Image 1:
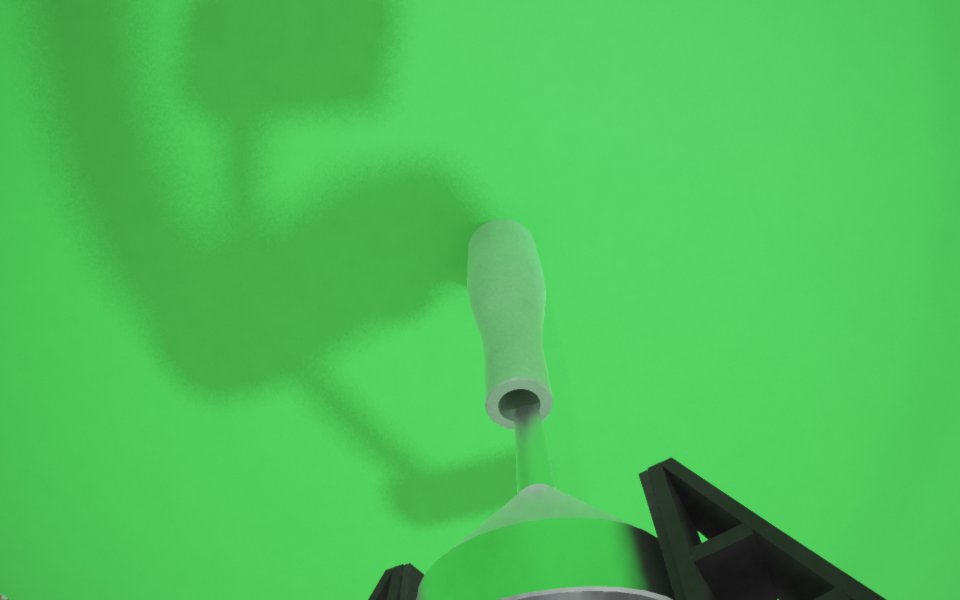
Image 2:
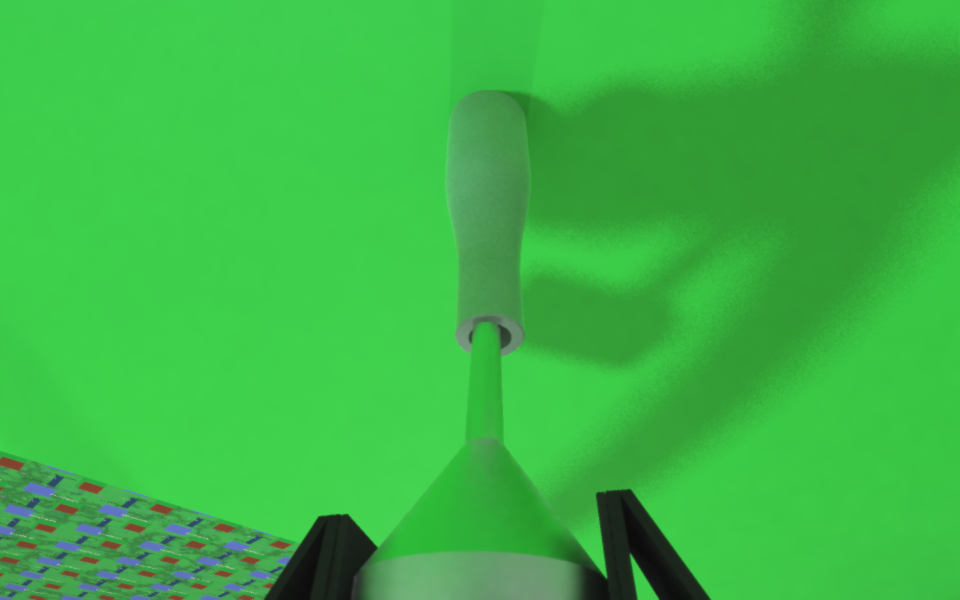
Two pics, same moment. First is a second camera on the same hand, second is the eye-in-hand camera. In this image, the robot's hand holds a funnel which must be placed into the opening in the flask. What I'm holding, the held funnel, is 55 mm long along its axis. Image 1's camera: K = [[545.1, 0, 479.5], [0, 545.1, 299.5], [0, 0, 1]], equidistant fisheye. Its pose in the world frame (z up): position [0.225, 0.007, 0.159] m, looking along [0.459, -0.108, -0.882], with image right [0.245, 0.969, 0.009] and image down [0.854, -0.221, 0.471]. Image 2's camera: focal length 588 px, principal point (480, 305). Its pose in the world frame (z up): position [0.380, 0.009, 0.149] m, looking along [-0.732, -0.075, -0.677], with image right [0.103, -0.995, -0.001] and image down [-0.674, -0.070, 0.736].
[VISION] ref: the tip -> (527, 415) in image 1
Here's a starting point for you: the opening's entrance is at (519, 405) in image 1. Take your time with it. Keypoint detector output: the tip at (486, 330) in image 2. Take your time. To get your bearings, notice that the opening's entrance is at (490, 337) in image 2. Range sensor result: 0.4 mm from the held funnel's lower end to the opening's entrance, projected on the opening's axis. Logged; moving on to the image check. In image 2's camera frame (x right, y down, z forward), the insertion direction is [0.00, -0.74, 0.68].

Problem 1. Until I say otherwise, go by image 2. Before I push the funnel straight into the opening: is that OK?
No. Swing the funnel's rear end 4.4 degrees nearer to the camera, pivoting on its tip. Move the funnel 0.7 mm to the right and 2.7 mm further from the camera. Then push it straight in.
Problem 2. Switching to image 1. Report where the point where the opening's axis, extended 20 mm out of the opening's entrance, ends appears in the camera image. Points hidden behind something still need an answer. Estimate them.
(527, 480)
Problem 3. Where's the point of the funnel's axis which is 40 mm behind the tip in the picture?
(547, 578)
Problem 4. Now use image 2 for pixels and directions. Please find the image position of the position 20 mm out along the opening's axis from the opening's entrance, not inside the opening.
(491, 429)
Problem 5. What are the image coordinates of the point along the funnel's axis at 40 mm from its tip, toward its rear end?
(482, 552)
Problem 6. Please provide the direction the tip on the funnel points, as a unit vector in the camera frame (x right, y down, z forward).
[0.02, -0.79, 0.62]
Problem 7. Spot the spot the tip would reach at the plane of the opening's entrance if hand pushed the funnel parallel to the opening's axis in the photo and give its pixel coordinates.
(486, 328)
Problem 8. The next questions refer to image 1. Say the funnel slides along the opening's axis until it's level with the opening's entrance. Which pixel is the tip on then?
(526, 414)
